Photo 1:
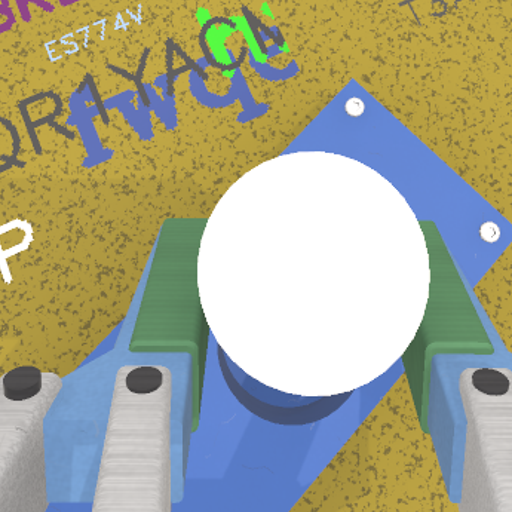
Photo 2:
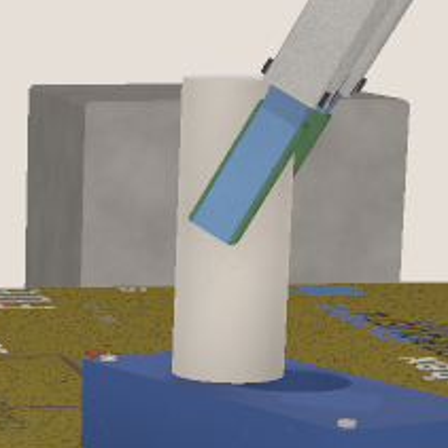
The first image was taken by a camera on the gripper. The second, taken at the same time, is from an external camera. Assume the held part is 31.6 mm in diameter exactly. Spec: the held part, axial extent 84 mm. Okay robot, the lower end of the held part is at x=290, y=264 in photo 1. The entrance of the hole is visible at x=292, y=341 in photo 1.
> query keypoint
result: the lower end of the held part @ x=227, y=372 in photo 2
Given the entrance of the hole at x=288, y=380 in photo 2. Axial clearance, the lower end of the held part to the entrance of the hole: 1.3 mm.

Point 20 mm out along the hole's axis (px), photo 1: x=296, y=351
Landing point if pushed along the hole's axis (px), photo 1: x=290, y=264
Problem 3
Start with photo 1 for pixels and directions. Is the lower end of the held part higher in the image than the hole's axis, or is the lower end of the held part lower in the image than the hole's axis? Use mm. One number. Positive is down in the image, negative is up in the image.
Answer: -17.3
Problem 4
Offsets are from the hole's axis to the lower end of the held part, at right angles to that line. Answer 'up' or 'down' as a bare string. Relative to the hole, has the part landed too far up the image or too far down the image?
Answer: up
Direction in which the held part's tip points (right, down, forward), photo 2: [0.00, 0.97, 0.23]
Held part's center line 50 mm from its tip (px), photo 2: x=234, y=199
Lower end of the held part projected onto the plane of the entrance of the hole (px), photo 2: x=227, y=377
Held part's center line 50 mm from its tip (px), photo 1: x=301, y=266
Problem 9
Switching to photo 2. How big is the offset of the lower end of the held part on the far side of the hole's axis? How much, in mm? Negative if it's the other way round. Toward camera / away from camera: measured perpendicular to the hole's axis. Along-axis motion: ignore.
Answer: 2.3
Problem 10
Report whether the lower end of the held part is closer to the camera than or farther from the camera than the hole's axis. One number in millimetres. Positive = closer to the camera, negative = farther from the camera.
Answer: -2.3
